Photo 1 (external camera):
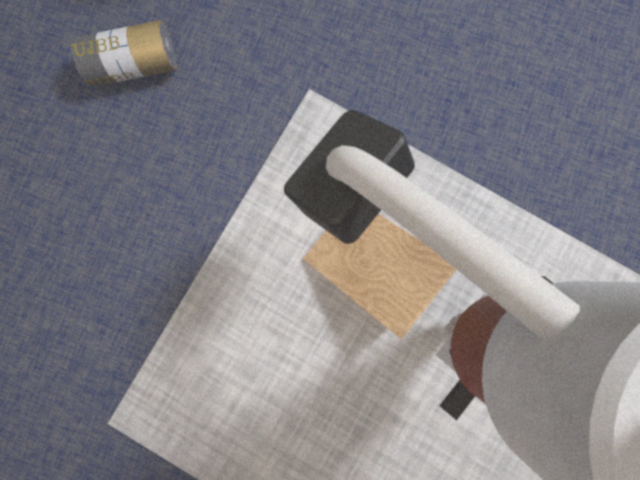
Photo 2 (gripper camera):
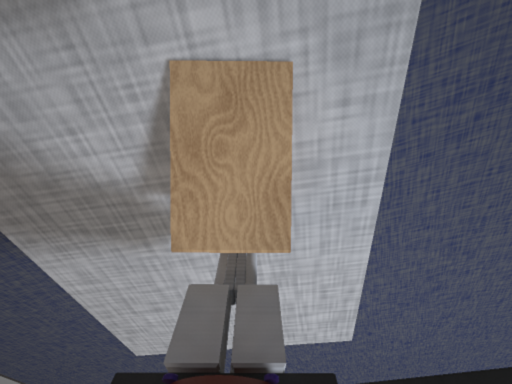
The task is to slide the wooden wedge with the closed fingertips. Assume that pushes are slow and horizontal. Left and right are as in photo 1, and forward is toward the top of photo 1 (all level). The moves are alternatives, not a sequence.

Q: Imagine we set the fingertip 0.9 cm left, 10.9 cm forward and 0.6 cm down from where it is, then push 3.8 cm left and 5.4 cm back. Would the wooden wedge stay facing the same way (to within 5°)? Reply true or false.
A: false

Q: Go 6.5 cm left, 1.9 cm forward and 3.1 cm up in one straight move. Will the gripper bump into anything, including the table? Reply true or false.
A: true

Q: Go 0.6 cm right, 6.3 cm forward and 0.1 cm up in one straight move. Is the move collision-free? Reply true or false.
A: false

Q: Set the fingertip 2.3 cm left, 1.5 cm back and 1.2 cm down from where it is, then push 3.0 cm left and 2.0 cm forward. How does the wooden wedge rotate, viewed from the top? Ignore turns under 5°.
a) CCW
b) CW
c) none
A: b

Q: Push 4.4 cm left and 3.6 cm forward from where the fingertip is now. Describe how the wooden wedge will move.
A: It slides along with almost no turn.

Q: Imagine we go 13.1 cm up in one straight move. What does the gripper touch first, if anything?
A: Nothing

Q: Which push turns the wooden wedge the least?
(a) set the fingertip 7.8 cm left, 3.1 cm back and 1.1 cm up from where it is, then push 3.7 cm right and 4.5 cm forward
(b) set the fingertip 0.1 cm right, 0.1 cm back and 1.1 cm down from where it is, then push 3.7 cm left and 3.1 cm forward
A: (b)

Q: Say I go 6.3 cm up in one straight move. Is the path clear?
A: Yes.
